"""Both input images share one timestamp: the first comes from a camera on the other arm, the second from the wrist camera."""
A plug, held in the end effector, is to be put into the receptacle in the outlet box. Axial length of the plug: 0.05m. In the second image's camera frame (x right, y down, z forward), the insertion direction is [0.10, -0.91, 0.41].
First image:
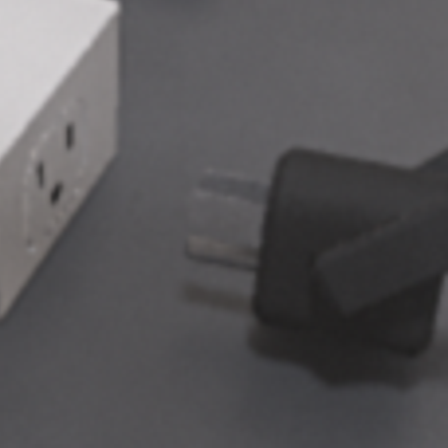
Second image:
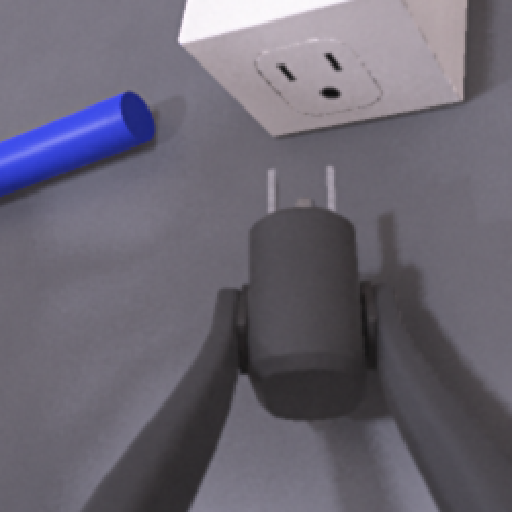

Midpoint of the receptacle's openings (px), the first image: (55, 173)
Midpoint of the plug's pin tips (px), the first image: (191, 218)
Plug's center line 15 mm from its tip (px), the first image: (266, 233)
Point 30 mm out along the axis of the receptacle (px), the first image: (190, 220)
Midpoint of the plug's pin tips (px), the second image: (303, 187)
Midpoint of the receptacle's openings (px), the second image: (319, 79)
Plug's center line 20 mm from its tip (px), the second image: (305, 264)
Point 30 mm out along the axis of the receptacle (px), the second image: (305, 187)
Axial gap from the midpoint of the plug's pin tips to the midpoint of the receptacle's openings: 30.2 mm
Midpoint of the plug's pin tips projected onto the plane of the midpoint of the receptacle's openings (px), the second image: (318, 78)
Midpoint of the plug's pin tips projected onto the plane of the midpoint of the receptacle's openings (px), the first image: (55, 171)
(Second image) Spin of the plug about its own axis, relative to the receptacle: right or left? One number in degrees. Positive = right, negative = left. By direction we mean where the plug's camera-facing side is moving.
24
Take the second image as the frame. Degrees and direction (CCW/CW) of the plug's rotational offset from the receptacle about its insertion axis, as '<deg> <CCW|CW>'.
24 CW
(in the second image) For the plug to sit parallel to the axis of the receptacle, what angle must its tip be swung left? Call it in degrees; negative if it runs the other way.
-8
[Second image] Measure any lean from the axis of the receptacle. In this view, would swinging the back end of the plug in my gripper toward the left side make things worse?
No
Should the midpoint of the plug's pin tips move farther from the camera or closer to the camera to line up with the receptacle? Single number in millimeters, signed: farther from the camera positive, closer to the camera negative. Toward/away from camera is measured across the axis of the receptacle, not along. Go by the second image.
0.6
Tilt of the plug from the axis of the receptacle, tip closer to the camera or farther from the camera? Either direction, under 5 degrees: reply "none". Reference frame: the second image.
Farther
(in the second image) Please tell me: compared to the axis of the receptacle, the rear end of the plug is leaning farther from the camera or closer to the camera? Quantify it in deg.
6 degrees closer
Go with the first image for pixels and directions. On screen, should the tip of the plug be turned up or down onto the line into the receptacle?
up
